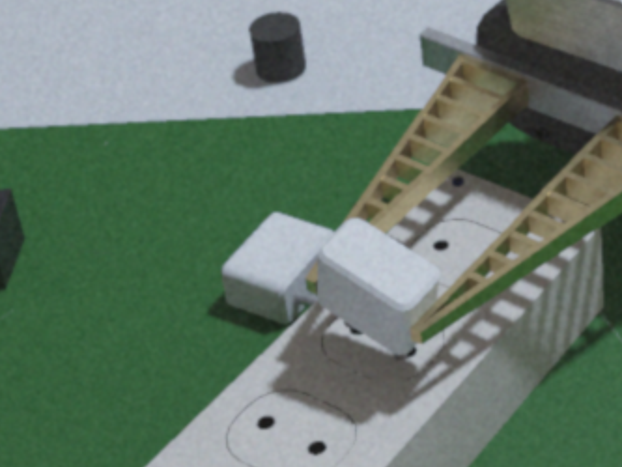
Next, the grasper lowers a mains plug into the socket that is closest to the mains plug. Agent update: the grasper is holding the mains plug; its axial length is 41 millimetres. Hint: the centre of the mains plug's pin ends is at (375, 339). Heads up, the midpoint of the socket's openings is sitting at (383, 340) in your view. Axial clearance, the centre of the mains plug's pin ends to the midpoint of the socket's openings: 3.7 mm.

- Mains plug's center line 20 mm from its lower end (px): (377, 301)
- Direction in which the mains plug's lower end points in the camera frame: [-0.14, 0.69, 0.71]
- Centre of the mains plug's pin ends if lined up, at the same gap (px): (381, 331)
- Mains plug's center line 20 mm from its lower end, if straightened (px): (368, 291)
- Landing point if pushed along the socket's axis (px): (376, 347)
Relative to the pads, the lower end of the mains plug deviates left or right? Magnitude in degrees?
13° left
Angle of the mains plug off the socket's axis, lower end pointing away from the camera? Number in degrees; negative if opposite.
13
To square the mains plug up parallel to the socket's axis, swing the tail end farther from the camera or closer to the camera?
Farther
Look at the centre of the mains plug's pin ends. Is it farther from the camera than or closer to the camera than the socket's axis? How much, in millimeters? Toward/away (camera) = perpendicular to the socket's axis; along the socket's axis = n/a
2.7 mm closer
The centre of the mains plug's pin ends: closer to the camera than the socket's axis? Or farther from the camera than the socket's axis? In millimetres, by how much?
2.7 mm closer
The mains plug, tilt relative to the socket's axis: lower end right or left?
Left
